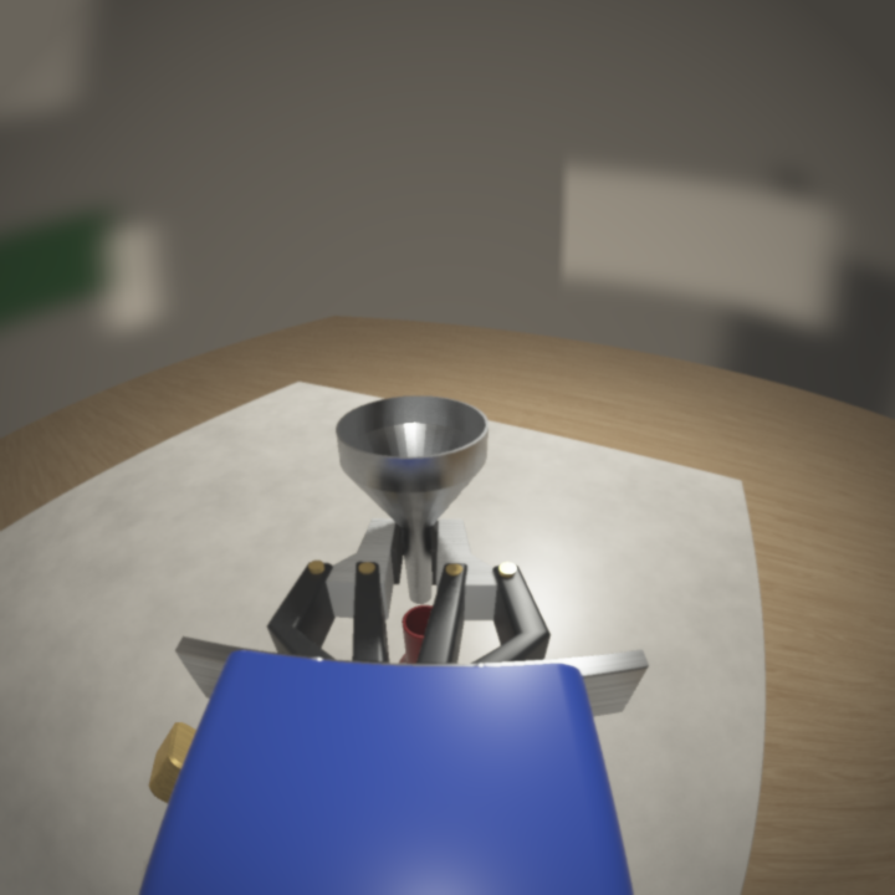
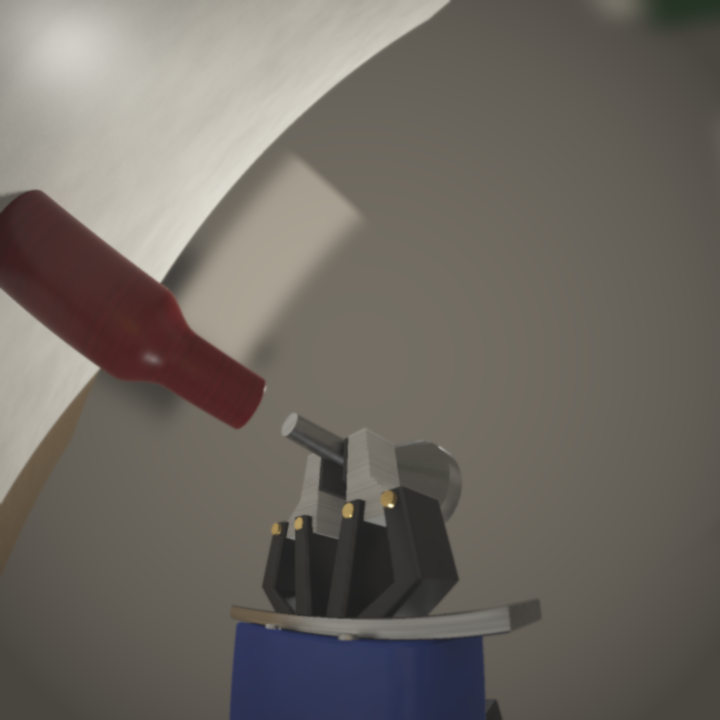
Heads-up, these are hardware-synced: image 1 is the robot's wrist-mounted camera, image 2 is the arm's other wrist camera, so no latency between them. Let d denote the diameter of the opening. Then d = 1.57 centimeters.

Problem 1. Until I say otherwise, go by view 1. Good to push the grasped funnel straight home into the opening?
Yes. It's lined up and straight, so push it straight in.
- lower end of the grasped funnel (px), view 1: (420, 595)
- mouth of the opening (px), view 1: (424, 620)
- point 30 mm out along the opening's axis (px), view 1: (421, 569)
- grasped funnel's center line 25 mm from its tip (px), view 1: (417, 547)
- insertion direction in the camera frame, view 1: [0.00, 0.89, 0.46]
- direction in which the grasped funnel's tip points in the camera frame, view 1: [0.00, 0.89, 0.46]
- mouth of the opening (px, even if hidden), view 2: (249, 404)
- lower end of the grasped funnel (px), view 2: (289, 424)
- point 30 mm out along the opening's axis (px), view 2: (320, 444)
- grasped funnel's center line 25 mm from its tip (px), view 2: (343, 454)
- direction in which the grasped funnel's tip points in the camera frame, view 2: [-0.70, -0.53, -0.48]
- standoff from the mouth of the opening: 15.2 mm
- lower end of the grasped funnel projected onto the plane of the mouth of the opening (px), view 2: (251, 402)
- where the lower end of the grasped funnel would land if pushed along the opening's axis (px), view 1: (422, 620)
